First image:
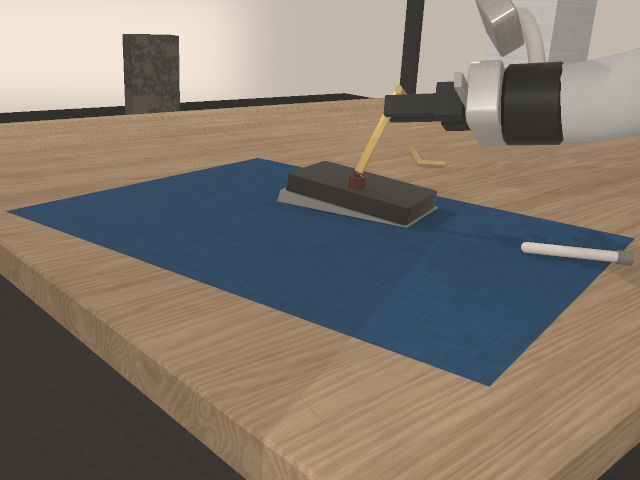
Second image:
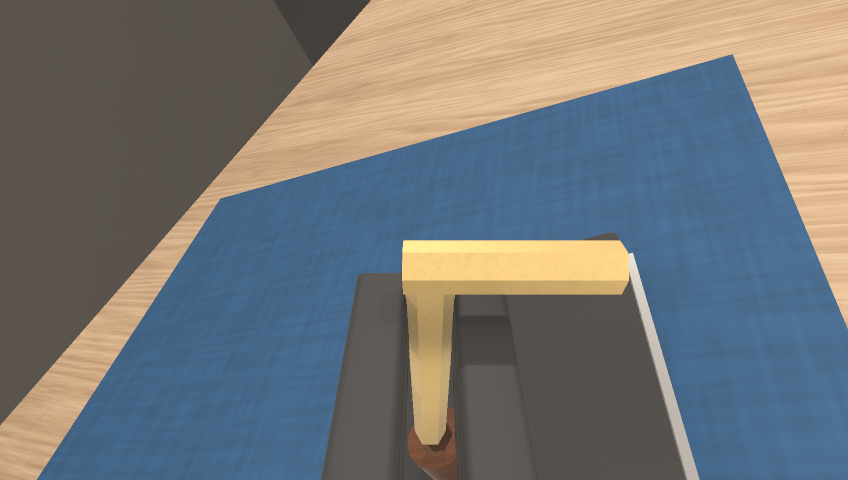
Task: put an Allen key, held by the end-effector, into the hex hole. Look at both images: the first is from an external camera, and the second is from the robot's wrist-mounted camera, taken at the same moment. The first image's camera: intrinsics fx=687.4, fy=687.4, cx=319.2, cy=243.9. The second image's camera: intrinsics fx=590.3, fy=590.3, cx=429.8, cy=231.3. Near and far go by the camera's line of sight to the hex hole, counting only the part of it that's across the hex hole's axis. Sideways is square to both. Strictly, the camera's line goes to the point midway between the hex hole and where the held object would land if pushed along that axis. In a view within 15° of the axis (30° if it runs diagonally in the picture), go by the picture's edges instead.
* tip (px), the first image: (358, 172)
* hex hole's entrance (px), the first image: (358, 176)
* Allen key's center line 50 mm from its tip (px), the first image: (383, 122)
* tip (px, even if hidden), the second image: (430, 431)
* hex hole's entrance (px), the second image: (436, 436)
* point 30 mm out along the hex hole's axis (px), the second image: (384, 383)
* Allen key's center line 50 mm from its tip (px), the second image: (430, 353)
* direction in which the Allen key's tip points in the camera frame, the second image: [0.00, 0.58, 0.82]
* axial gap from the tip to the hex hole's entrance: 3 mm
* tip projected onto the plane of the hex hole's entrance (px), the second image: (435, 437)
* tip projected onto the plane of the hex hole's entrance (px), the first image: (357, 176)

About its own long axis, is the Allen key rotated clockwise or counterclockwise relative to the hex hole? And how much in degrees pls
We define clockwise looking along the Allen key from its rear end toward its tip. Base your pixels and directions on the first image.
clockwise, 1 deg

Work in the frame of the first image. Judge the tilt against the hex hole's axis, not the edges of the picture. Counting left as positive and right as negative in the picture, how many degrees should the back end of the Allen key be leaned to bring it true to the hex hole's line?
18°

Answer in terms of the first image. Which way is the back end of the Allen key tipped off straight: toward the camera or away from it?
The back end is tipped away from the camera.

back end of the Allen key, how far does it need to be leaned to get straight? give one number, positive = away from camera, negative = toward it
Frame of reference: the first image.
-19°

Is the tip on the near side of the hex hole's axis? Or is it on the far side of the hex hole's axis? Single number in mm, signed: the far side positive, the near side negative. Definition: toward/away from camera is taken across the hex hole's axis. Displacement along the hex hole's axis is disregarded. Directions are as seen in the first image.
0
